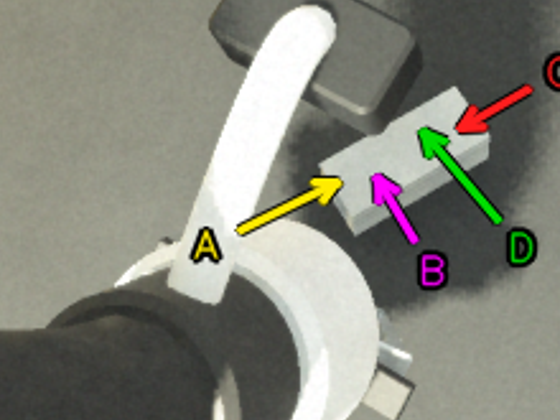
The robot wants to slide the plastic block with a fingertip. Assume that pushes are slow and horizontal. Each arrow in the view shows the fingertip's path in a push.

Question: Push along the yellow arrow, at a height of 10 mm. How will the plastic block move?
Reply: It slides along with almost no turn.
